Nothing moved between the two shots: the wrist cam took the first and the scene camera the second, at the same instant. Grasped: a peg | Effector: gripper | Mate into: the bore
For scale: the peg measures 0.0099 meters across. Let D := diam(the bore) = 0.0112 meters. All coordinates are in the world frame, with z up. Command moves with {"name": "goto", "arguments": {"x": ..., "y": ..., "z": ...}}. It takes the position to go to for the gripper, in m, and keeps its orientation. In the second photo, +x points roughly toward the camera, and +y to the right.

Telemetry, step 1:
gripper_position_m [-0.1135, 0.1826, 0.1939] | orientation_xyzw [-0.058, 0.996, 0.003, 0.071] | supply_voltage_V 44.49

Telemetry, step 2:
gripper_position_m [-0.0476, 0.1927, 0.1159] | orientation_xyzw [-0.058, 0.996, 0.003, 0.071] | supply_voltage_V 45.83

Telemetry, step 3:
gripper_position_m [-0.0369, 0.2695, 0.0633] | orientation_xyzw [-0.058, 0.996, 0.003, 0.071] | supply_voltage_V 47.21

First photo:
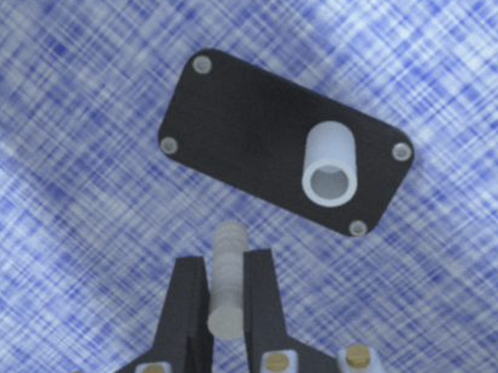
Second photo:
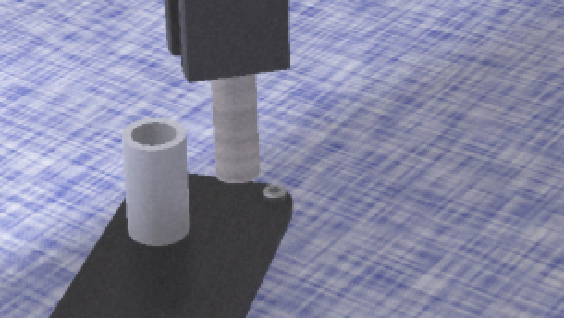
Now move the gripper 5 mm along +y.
{"name": "goto", "arguments": {"x": -0.0369, "y": 0.2745, "z": 0.0633}}
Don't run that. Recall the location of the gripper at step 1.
[-0.1135, 0.1826, 0.1939]
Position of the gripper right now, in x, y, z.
[-0.0369, 0.2695, 0.0633]
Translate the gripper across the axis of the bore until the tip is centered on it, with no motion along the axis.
{"name": "goto", "arguments": {"x": -0.0652, "y": 0.2523, "z": 0.0633}}
